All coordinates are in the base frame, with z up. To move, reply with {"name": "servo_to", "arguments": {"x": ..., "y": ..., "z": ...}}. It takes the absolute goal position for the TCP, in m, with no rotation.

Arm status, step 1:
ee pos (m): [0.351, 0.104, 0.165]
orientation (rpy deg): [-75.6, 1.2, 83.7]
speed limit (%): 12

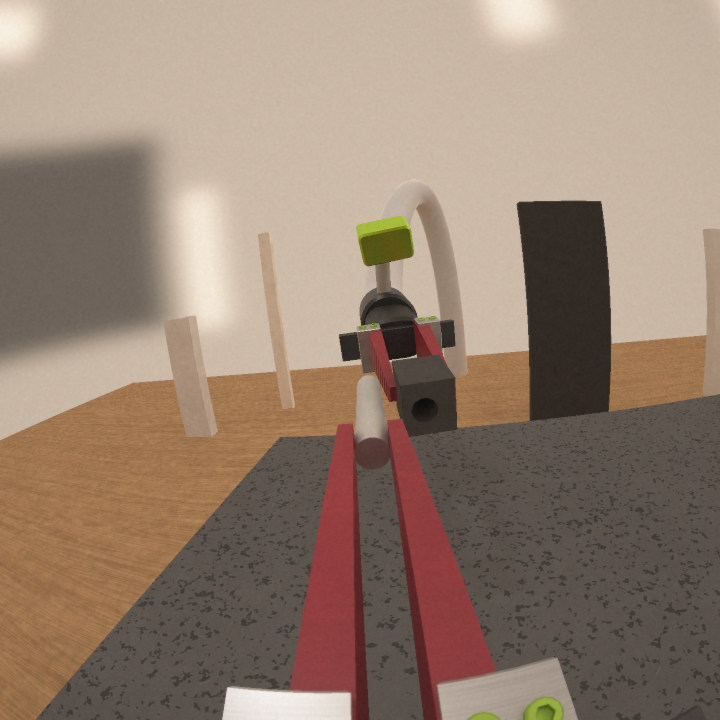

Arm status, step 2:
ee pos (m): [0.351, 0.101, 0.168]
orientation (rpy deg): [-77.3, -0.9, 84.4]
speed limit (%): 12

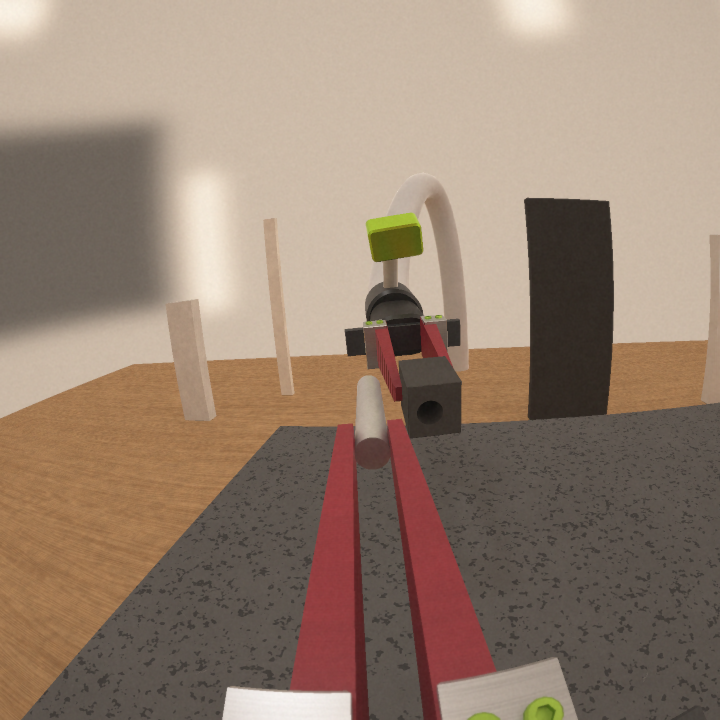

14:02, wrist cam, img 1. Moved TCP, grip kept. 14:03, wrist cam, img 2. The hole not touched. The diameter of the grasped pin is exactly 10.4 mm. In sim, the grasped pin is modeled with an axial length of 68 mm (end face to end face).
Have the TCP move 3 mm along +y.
{"name": "servo_to", "arguments": {"x": 0.351, "y": 0.104, "z": 0.168}}
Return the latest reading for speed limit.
12%
